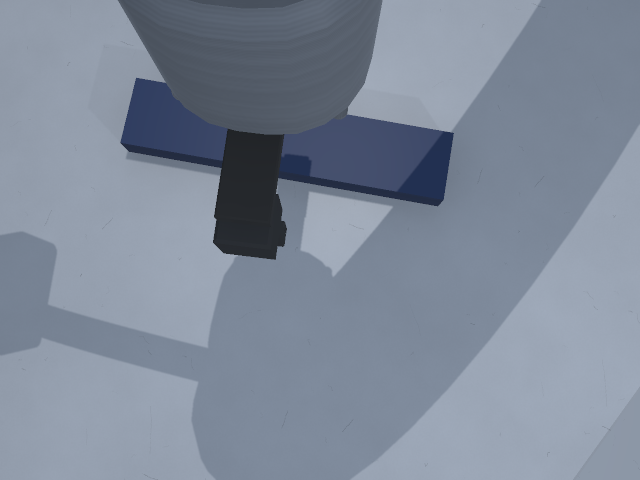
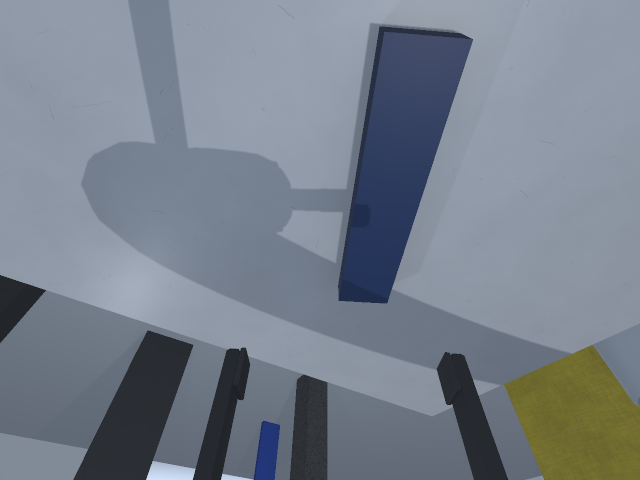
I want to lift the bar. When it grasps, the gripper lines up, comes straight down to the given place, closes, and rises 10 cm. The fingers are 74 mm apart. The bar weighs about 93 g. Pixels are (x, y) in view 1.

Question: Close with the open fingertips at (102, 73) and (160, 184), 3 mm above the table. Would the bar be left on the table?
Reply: Yes
